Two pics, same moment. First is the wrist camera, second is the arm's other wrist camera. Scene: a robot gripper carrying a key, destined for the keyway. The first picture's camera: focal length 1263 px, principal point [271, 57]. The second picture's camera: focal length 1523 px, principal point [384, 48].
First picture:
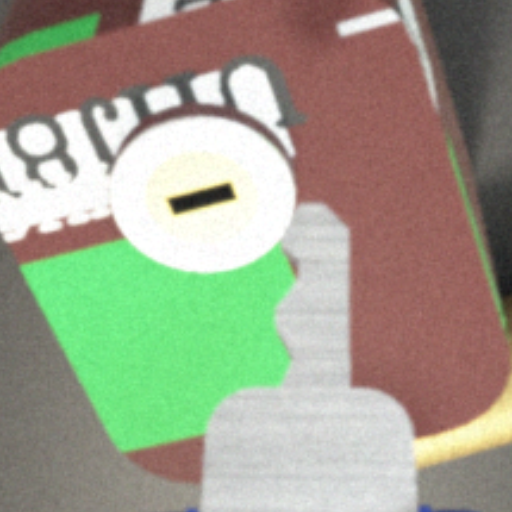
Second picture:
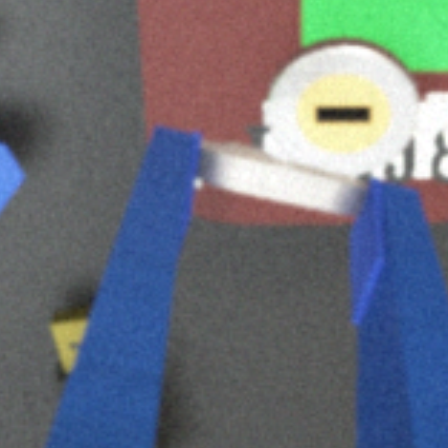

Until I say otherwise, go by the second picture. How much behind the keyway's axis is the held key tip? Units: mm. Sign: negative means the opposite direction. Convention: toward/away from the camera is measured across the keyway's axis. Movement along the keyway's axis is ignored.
1.6
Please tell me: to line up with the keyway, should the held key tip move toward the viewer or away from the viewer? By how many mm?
Toward, 1.6 mm
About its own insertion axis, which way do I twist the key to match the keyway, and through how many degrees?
Counterclockwise, through 16.5 degrees.
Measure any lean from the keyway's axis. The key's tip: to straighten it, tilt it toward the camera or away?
Toward, by 29.0°.
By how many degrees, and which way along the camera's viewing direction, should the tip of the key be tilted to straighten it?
29.0° toward the camera
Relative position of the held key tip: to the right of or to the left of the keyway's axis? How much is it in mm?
Left, 13.7 mm
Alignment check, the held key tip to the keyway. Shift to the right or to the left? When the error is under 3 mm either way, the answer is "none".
Right
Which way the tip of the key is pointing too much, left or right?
It points too much to the left.
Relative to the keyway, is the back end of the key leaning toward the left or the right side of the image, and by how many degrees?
Toward the right side, 8.6 degrees
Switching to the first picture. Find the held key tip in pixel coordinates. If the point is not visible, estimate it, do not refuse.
[312, 207]
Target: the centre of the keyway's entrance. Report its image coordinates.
[201, 198]
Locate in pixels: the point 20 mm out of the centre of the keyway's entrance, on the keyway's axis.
[189, 312]
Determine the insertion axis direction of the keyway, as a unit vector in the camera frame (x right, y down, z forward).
[0.02, -0.49, 0.87]
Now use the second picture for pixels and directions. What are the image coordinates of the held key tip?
[245, 155]
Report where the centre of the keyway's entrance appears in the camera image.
[343, 114]
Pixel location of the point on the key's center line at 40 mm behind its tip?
[286, 185]
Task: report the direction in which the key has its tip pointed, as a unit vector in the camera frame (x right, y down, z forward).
[-0.20, -0.02, 0.98]
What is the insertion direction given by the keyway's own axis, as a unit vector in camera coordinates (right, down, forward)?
[-0.03, -0.50, 0.87]
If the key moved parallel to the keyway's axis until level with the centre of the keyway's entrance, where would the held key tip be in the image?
[248, 120]
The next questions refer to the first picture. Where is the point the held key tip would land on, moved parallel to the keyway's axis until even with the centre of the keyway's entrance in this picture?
[311, 161]
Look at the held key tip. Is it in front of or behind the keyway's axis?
In front
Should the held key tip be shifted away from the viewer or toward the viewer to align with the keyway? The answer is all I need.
Away
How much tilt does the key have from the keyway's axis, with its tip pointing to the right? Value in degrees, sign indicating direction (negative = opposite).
-0.8
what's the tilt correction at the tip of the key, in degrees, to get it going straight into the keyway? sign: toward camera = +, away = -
-30.2°
